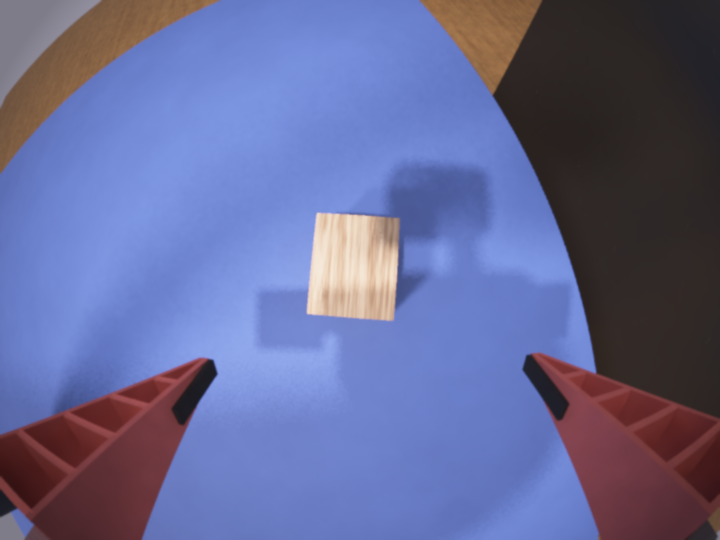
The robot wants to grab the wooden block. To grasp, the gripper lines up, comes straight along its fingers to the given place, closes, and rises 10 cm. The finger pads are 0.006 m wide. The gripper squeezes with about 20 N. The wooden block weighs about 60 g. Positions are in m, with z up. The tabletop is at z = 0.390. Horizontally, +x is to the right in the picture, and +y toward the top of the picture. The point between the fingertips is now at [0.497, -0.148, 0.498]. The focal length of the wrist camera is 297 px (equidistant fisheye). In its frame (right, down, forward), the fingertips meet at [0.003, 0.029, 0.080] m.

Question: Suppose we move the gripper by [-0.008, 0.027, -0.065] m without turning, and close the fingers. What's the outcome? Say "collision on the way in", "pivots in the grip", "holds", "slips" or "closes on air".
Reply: holds

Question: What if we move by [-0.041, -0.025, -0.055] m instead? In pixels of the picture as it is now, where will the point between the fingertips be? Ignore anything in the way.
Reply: [285, 395]

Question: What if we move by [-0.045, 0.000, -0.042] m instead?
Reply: [268, 348]

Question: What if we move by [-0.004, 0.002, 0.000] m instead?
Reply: [356, 366]
